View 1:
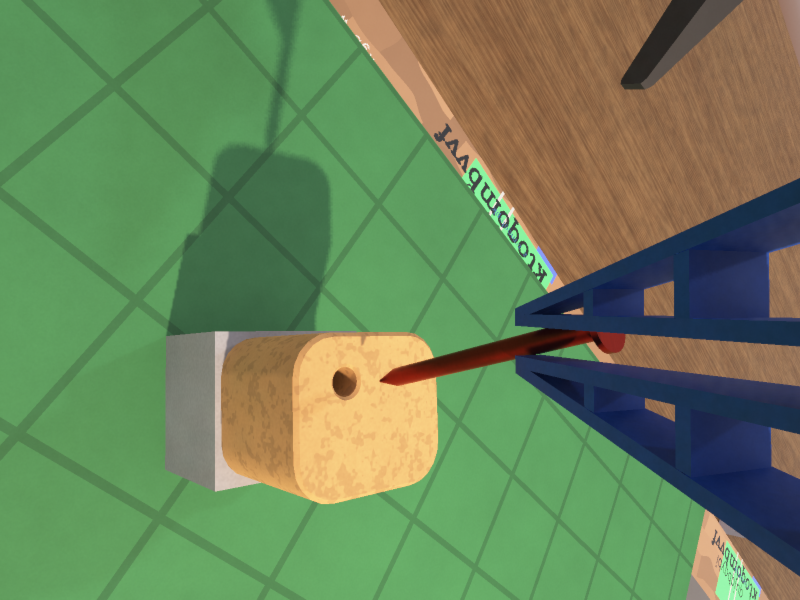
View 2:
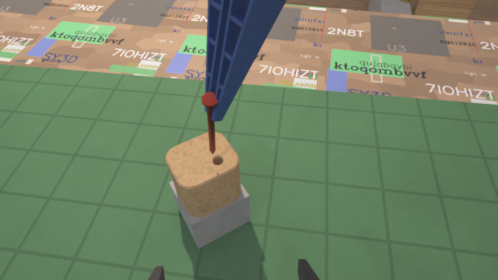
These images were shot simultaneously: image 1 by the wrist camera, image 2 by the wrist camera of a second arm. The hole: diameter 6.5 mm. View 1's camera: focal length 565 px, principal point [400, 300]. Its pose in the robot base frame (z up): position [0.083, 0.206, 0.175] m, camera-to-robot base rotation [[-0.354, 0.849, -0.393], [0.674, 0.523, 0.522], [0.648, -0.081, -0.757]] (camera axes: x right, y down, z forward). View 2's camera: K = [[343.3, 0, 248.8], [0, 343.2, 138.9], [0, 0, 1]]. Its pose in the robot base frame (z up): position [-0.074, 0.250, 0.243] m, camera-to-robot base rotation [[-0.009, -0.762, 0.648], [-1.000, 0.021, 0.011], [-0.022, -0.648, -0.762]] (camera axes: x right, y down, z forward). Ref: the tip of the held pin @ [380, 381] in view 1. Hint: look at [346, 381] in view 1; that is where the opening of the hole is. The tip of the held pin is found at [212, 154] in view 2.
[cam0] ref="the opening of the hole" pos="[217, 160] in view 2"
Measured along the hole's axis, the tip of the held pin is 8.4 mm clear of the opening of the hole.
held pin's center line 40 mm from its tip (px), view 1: [535, 342]
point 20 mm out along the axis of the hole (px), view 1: [407, 385]
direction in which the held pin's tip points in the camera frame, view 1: [-0.64, 0.25, 0.73]
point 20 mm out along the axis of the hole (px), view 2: [214, 139]
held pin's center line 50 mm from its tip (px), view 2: [210, 102]
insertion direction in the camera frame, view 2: [0.02, 0.65, 0.76]
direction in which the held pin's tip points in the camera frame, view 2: [-0.07, 0.52, 0.85]
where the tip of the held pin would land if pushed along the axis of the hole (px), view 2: [214, 162]
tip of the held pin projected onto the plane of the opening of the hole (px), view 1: [356, 379]

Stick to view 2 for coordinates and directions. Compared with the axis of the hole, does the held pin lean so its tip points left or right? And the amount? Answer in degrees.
left, 3.2°

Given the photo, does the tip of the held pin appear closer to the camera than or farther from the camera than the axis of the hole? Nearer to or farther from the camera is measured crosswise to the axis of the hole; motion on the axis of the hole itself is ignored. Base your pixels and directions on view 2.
closer

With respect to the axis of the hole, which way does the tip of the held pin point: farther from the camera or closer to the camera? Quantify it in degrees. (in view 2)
farther, 9.6°

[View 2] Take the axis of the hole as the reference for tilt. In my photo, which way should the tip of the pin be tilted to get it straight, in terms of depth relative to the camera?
Toward the camera
